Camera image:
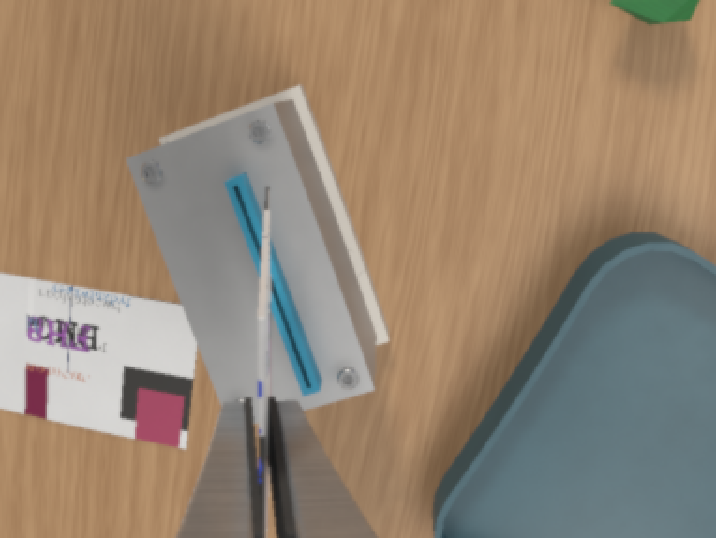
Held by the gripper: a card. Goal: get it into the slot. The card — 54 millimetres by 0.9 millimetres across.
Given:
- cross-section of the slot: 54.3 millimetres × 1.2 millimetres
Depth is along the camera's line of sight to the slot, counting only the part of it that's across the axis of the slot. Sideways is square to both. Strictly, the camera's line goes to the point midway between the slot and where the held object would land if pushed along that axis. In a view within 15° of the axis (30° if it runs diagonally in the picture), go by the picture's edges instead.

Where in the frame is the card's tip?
(268, 299)
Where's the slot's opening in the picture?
(273, 289)
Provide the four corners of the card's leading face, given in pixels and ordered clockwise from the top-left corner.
(265, 192), (269, 192), (270, 398), (266, 398)
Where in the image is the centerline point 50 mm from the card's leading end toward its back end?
(265, 391)
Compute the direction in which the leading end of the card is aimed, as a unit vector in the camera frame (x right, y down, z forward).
[0.08, -0.24, 0.97]
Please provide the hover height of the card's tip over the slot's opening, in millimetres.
9 mm
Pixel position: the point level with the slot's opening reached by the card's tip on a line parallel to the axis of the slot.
(273, 289)
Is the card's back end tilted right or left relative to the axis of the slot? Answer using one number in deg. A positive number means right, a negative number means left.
8
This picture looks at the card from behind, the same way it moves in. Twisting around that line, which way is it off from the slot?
Clockwise.
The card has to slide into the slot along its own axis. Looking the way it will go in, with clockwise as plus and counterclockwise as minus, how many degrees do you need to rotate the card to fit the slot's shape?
-20°
